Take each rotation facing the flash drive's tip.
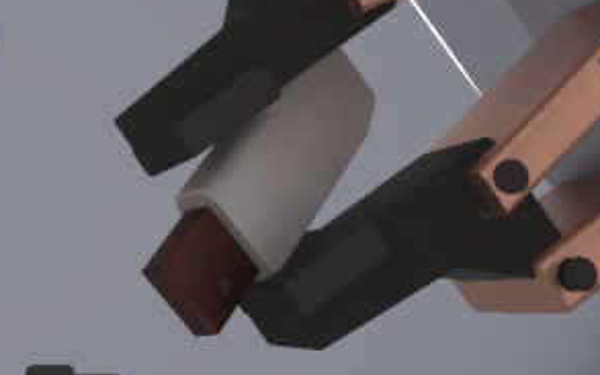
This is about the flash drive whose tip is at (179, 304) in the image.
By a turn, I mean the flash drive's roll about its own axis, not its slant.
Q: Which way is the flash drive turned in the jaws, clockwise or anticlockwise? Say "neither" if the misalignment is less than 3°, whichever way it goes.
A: Clockwise
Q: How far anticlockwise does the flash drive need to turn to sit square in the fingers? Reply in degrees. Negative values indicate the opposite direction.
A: 10
